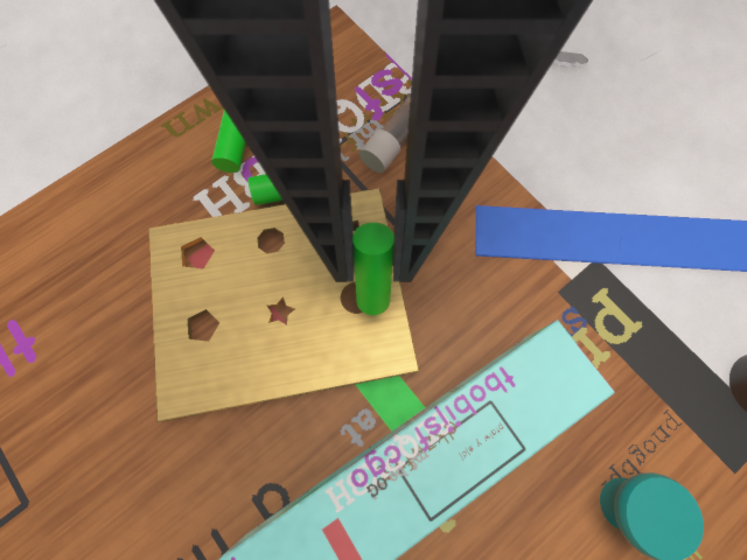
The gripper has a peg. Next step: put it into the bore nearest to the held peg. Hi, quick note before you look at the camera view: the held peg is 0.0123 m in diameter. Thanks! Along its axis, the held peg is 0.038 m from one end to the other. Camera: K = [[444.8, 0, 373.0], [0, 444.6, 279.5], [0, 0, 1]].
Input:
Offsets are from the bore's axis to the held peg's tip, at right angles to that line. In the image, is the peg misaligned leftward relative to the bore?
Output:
No
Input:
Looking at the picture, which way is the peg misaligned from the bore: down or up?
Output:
Down
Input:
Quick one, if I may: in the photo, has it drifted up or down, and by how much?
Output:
Down, 4.6 mm
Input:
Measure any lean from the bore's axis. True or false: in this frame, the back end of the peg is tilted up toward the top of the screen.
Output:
True
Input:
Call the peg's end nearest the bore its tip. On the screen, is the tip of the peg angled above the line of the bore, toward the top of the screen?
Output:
No
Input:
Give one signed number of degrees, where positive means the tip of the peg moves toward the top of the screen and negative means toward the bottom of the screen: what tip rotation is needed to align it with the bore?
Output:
15
